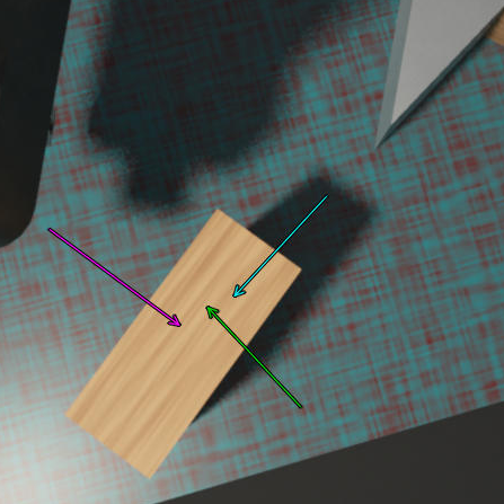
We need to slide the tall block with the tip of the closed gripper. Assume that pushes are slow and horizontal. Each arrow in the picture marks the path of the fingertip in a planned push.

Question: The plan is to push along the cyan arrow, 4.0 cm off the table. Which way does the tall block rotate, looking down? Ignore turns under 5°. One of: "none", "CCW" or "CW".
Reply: none
